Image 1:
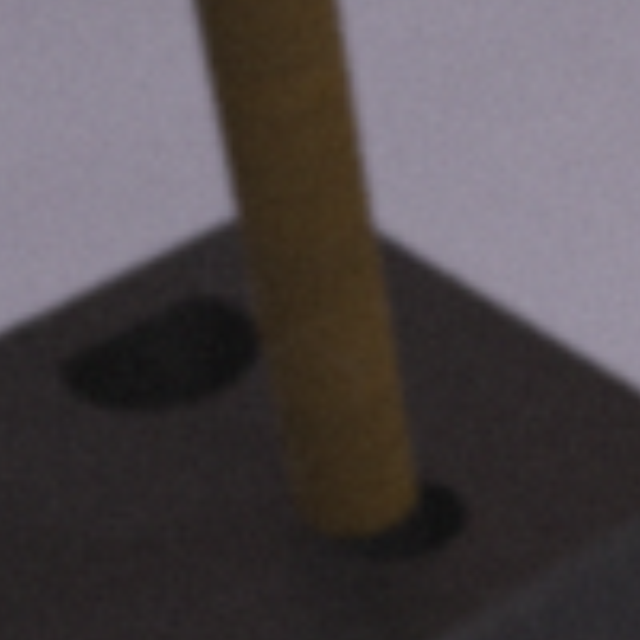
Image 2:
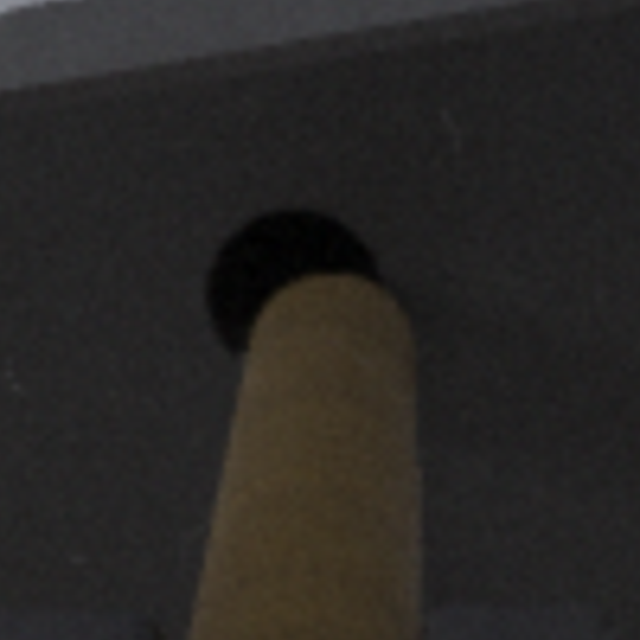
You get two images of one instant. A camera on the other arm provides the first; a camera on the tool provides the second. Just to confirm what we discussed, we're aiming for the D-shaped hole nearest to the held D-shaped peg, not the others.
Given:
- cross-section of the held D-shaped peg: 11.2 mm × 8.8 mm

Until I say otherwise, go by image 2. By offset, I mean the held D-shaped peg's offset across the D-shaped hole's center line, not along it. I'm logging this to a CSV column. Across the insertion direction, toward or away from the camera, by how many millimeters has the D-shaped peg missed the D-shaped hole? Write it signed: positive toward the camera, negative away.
-3.3
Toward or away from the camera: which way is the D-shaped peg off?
Away from the camera
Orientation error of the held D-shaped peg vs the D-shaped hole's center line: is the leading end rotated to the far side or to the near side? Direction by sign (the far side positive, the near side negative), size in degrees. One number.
+1
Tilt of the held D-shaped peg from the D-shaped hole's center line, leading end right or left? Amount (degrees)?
0°
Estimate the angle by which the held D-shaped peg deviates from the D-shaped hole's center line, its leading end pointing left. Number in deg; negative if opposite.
0
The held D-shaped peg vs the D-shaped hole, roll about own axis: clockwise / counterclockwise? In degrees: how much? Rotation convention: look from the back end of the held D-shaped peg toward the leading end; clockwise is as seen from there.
clockwise, 9°
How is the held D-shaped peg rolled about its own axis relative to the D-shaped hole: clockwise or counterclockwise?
clockwise
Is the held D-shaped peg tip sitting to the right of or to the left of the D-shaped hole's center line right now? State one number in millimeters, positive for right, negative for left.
+3.0
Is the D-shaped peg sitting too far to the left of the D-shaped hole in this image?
No
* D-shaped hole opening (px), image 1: (401, 518)
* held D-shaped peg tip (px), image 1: (355, 495)
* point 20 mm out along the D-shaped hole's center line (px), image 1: (370, 337)
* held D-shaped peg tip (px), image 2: (332, 354)
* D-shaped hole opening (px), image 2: (294, 296)
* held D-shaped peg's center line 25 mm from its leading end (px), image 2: (322, 464)
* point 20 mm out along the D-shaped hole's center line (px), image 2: (280, 382)
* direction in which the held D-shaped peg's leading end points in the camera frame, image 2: [0.01, -0.25, 0.97]
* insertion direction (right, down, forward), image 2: [0.01, -0.27, 0.96]
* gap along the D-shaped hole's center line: 1.6 mm
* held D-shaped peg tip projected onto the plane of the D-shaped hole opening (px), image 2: (333, 348)
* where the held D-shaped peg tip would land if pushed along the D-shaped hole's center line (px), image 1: (357, 509)
